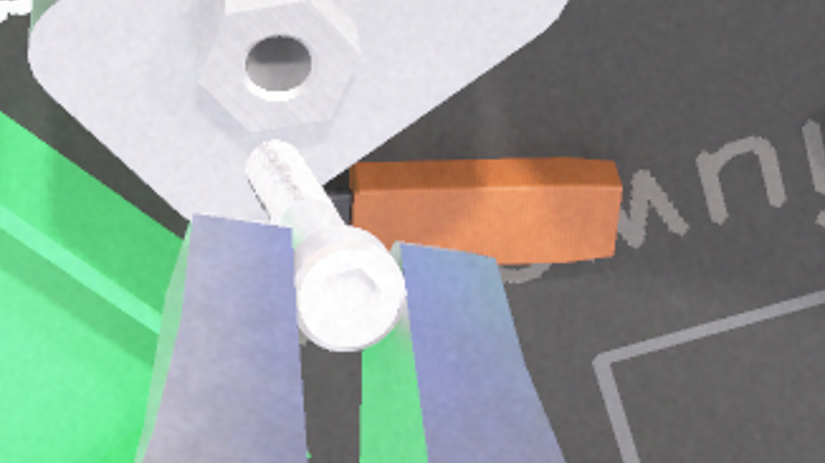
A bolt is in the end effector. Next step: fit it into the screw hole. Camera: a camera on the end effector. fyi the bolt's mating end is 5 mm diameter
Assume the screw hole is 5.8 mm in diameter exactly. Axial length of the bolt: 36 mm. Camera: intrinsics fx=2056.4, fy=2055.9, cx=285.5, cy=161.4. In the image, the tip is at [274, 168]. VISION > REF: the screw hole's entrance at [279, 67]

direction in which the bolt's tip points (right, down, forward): [-0.14, -0.23, 0.96]
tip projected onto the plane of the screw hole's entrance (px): [267, 102]
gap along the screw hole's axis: 10.1 mm
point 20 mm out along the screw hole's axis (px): [294, 204]
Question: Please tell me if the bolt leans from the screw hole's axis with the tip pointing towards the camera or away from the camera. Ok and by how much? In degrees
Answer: 21° away
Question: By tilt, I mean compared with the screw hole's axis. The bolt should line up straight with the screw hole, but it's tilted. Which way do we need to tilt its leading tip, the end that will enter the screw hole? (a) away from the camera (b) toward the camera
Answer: b
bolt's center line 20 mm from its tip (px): [311, 233]
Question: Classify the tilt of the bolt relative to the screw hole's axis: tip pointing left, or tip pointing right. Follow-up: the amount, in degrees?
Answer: 7° left
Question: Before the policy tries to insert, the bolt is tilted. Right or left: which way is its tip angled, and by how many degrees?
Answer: Left, 7 degrees
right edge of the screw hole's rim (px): [312, 64]
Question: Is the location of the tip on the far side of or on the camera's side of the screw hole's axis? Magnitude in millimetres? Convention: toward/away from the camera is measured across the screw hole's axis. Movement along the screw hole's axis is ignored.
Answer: 3.4 mm to the far side
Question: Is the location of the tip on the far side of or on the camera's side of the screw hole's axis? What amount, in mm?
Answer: 3.4 mm to the far side
